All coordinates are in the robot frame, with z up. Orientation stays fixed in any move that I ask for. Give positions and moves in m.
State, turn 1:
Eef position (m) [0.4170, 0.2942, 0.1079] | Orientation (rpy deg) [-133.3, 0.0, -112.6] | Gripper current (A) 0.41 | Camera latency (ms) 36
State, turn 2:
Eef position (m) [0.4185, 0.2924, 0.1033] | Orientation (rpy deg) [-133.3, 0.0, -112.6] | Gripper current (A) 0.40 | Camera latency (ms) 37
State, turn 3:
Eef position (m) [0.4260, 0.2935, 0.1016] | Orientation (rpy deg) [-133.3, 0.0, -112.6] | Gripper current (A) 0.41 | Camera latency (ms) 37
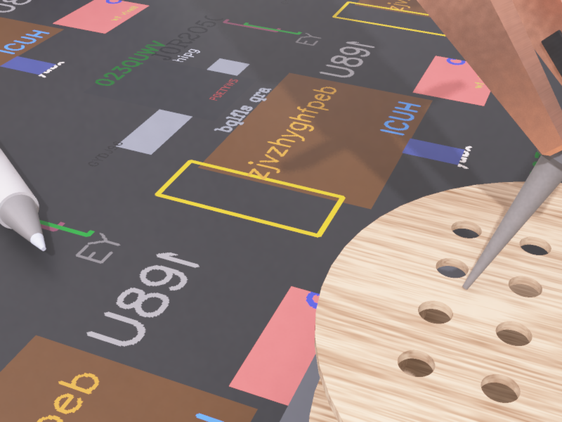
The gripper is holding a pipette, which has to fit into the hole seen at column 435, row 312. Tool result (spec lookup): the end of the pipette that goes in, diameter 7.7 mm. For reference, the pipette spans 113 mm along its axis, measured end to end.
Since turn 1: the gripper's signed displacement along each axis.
[0.0090, -0.0007, -0.0063]
